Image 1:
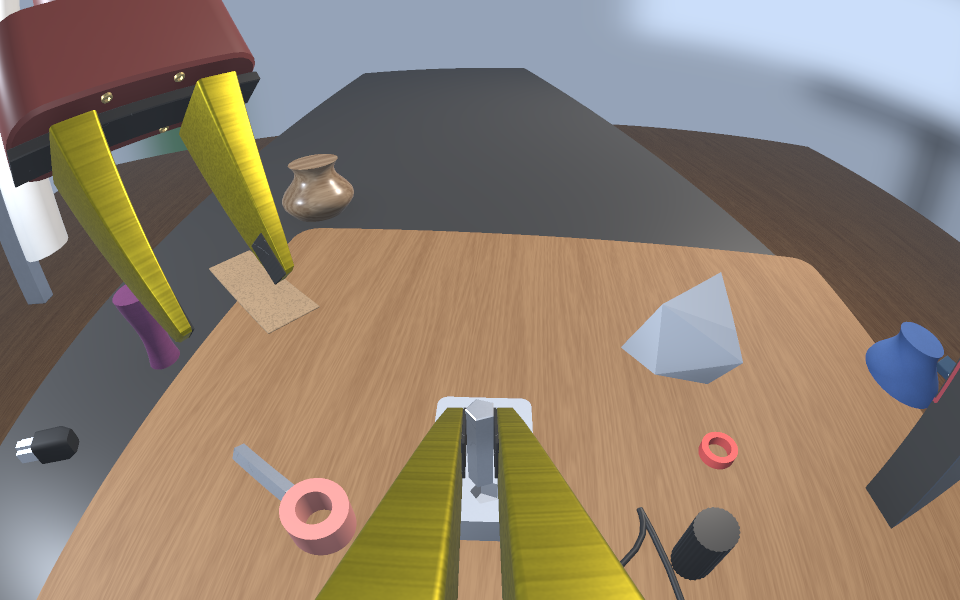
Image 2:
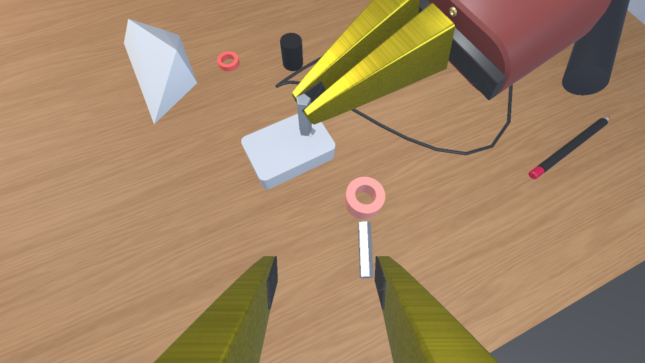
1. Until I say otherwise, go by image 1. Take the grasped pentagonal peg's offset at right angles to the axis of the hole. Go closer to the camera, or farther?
Closer.
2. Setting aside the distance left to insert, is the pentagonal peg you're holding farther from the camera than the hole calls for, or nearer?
Farther
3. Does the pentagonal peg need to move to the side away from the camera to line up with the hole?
No
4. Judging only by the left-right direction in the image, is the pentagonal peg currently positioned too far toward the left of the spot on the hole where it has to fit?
Yes
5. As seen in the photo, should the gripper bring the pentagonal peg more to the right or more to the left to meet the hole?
It should bring it more to the right.
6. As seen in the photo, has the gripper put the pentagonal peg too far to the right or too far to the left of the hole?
It has put it too far to the left.
